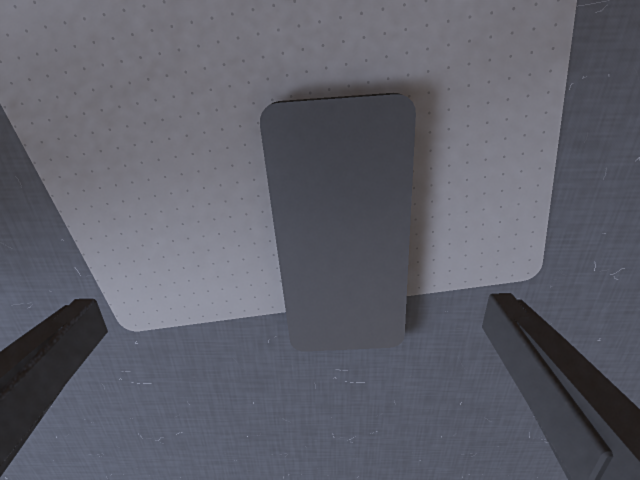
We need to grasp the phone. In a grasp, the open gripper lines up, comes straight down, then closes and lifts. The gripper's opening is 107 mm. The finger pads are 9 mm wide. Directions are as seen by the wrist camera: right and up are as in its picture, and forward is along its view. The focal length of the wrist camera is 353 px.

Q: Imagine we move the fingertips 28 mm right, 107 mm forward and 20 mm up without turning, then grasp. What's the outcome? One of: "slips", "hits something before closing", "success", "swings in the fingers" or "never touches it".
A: success

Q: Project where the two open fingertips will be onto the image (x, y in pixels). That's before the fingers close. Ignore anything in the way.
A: [262, 242] and [447, 239]

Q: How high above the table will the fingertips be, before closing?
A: 6 mm

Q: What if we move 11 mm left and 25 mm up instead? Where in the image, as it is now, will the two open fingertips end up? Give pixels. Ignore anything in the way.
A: [63, 228] and [444, 221]

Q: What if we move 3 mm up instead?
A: [103, 303] and [484, 298]
